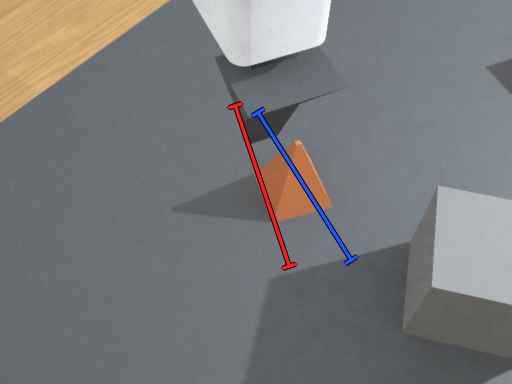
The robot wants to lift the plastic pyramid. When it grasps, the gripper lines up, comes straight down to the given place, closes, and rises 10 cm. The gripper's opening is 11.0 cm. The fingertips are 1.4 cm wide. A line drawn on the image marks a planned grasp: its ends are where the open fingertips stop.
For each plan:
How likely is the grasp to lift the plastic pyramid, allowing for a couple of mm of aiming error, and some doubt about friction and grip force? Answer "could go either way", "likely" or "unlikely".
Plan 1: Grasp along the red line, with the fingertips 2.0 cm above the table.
unlikely
